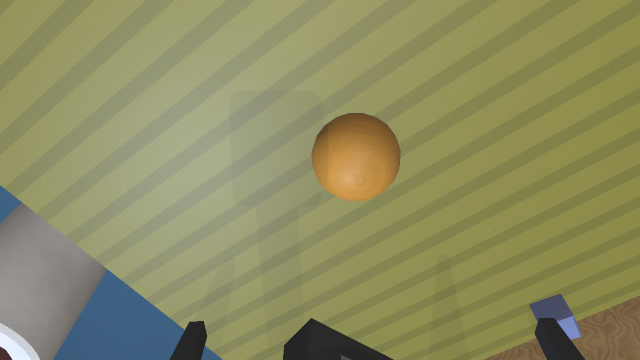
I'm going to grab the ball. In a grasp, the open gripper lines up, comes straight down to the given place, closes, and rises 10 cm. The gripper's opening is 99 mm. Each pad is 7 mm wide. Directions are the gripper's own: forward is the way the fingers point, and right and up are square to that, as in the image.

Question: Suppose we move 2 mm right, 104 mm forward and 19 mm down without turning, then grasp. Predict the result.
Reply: The fingers miss it, and close on air.

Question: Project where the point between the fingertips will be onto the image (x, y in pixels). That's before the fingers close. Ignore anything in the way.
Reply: (356, 192)

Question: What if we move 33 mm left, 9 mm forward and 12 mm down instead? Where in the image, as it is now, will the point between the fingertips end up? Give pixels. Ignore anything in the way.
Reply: (266, 331)

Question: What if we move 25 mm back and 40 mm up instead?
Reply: (383, 291)

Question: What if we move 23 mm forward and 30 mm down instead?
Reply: (362, 332)

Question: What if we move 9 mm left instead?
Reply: (340, 327)

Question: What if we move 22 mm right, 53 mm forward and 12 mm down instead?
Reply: (411, 244)

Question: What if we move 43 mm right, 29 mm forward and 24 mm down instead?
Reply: (476, 310)
